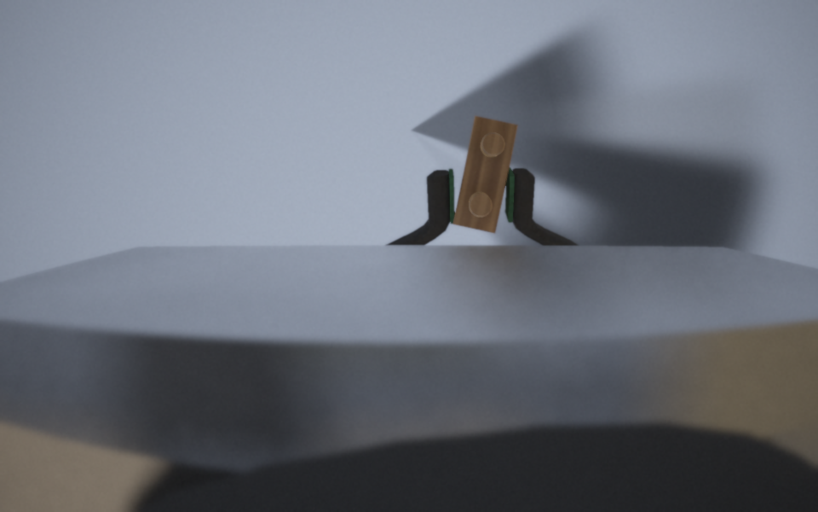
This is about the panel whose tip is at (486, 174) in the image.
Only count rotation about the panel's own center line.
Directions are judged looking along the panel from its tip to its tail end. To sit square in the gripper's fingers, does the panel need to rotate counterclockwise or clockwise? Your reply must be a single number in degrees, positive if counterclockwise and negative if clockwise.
13

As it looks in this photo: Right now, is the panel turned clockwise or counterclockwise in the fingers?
clockwise
